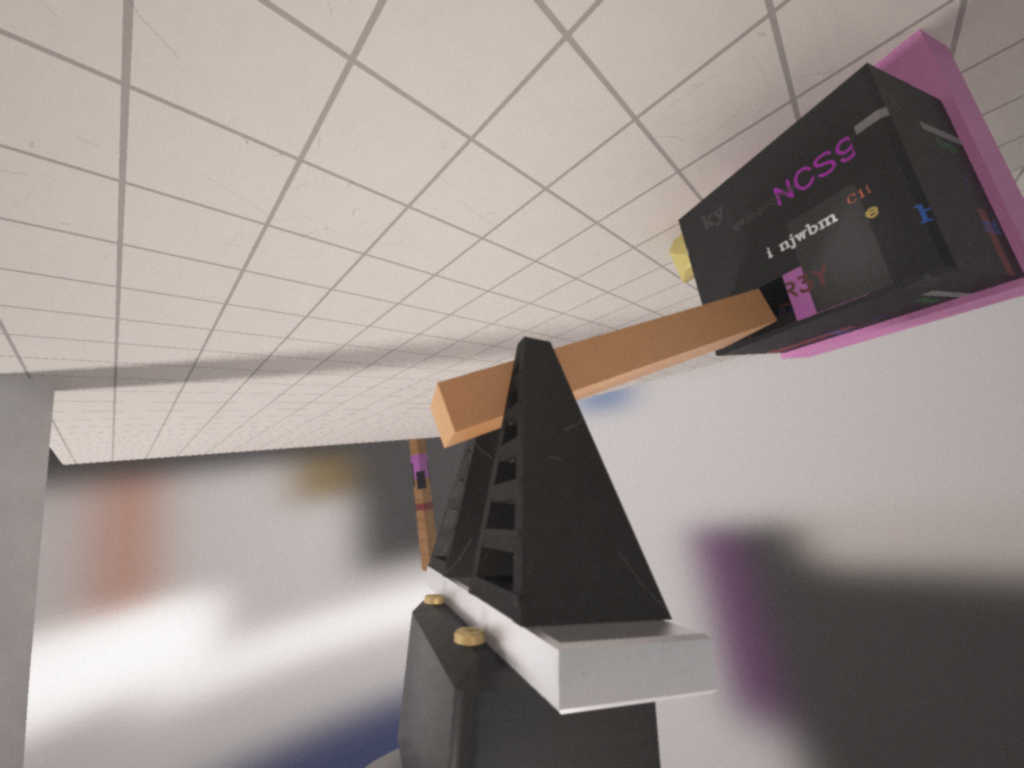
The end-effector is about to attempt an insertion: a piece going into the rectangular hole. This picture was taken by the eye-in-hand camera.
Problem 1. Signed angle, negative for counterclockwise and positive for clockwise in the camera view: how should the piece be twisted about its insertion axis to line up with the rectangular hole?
4.8°
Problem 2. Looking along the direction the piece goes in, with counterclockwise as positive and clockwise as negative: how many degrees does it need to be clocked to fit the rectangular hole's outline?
-4.8°
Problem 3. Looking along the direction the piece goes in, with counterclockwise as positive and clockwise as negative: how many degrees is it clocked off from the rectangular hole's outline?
4.8°
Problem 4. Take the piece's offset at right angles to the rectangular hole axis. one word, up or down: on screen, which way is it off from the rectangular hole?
down
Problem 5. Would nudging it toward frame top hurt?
No
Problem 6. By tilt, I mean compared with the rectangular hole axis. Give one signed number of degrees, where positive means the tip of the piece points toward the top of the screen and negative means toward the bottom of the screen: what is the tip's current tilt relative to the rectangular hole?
12.7
